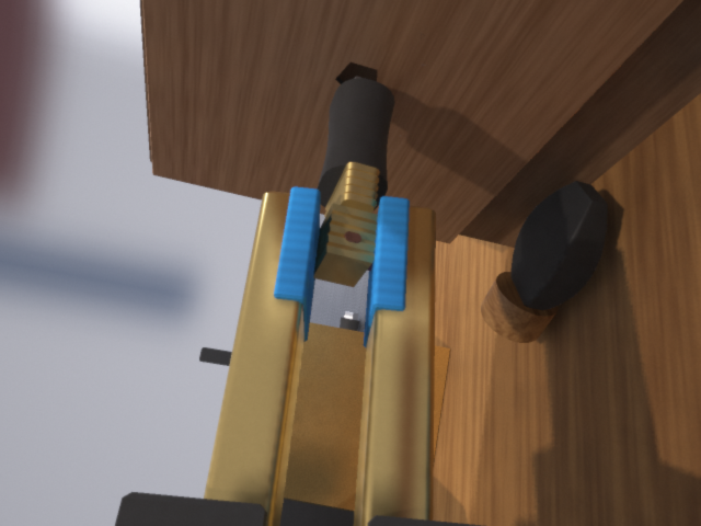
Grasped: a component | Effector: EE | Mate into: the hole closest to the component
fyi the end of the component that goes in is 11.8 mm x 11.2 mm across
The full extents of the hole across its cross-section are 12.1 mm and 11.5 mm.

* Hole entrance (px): [358, 79]
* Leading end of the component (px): [363, 92]
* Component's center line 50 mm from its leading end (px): [344, 248]
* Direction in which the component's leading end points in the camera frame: [0.10, -0.87, 0.48]
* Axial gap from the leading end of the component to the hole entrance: 3 mm
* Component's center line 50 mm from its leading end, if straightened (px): [347, 250]
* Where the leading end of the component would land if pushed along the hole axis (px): [363, 85]
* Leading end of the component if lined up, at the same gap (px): [357, 86]
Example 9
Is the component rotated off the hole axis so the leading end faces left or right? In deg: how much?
Right, 1.0°
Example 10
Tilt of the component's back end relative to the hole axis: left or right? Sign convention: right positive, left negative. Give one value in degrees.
-1.0
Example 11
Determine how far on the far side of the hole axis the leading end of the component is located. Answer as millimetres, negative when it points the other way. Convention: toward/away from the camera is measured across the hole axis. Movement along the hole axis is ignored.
2
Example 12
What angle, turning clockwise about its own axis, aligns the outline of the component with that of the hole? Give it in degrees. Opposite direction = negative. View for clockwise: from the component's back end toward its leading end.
-0.5
